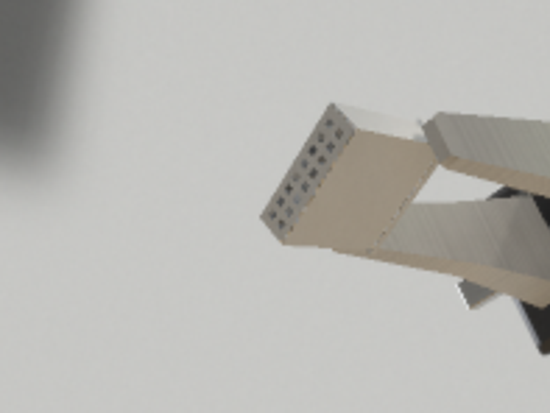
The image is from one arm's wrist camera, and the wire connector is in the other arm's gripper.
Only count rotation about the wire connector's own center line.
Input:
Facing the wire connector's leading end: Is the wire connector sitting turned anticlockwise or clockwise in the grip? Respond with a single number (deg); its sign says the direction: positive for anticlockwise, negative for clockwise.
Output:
19.2

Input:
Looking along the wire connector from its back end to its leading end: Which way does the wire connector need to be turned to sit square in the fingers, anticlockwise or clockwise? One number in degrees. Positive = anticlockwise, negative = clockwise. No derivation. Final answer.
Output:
19.2

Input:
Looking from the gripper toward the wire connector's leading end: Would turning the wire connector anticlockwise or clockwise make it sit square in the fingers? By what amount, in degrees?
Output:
anticlockwise, 19.2 degrees

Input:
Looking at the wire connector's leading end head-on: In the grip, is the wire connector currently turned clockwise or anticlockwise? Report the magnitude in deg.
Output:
anticlockwise, 19.2 degrees
